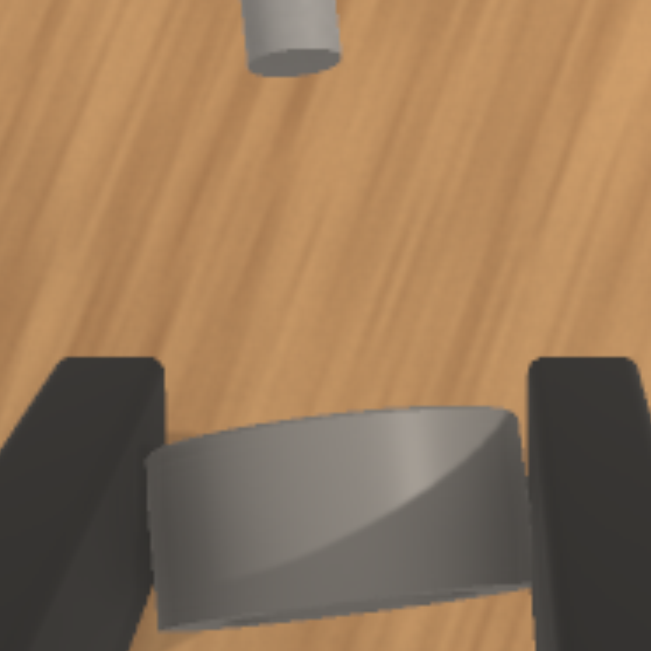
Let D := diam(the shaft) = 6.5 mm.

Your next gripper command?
It's lined up and straight, so slide it straight on.
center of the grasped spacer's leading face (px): [331, 437]
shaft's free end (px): [294, 63]
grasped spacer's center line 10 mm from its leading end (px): [348, 588]
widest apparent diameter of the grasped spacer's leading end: 375 px
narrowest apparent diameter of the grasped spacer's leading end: 44 px
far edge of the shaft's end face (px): [296, 76]
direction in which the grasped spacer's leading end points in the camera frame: [-0.12, -0.96, 0.23]
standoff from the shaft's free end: 25 mm
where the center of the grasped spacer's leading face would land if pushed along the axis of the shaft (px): [291, 74]
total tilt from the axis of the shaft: 0.2°
